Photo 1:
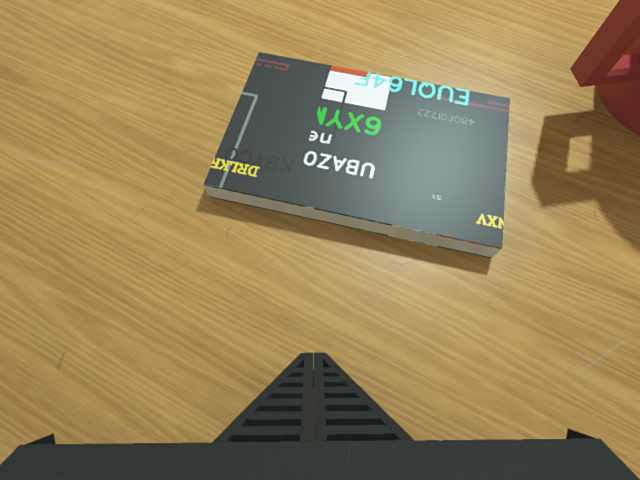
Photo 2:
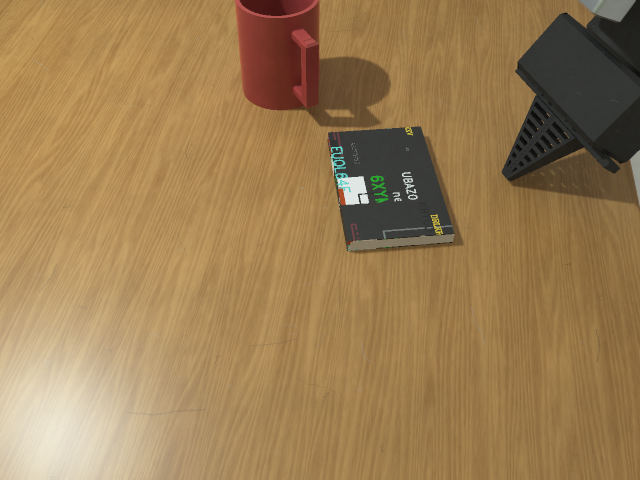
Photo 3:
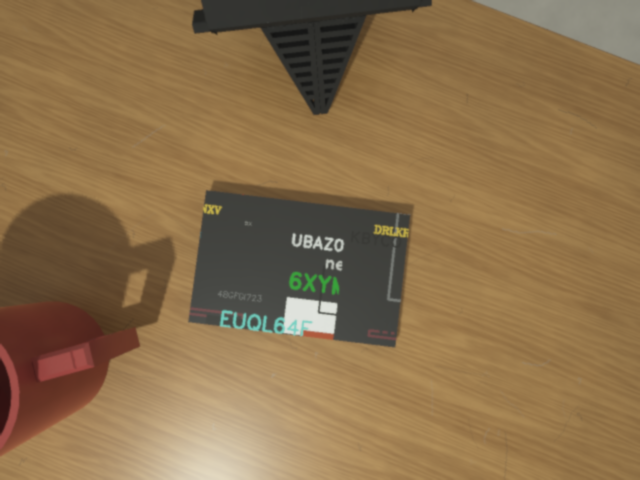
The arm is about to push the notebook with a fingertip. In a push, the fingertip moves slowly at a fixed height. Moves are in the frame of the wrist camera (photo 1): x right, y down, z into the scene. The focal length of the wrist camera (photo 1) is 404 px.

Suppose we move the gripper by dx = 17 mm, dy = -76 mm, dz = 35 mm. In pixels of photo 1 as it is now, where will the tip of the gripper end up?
(351, 174)

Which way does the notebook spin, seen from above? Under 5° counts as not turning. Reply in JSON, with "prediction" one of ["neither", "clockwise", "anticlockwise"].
{"prediction": "neither"}

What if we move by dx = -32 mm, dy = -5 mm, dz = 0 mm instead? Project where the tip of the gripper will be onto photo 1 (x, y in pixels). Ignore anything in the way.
(227, 346)

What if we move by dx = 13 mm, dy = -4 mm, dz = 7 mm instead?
(346, 344)
